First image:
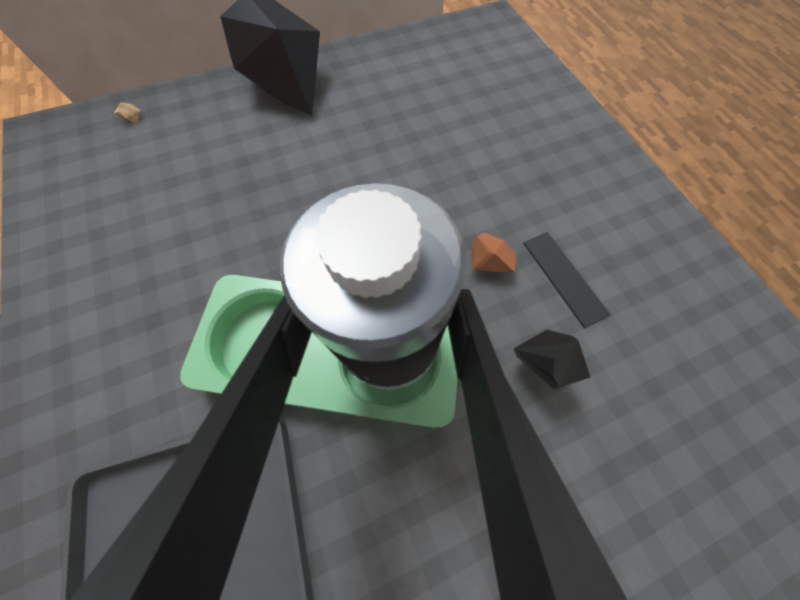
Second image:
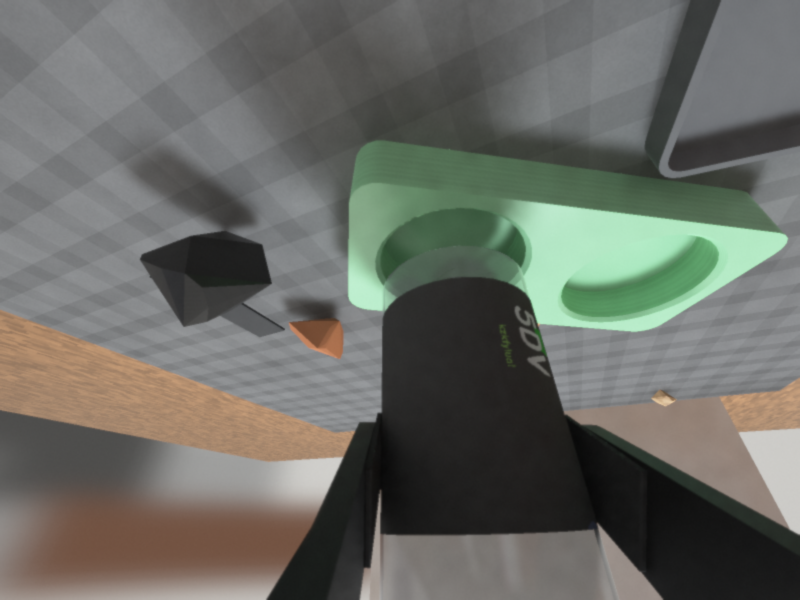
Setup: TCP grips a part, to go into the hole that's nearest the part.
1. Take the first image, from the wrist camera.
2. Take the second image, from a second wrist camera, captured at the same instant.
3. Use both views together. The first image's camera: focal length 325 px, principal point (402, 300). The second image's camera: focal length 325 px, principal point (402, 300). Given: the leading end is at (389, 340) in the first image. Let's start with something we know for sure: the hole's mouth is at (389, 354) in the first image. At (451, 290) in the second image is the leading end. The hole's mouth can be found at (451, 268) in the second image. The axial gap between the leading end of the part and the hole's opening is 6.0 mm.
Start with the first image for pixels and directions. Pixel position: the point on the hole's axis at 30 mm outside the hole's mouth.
(389, 342)

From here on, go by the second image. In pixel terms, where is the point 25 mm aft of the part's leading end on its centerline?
(458, 342)

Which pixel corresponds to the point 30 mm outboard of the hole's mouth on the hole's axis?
(457, 331)

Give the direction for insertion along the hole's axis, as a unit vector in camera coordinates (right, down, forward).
[0.01, -0.83, 0.56]

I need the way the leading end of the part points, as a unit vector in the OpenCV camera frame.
[-0.03, -0.83, 0.56]

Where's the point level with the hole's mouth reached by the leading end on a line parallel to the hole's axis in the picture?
(450, 279)

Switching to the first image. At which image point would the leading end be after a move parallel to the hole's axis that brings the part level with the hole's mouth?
(389, 342)

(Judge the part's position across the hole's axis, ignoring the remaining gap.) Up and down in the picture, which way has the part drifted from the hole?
Up

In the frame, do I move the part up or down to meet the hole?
down
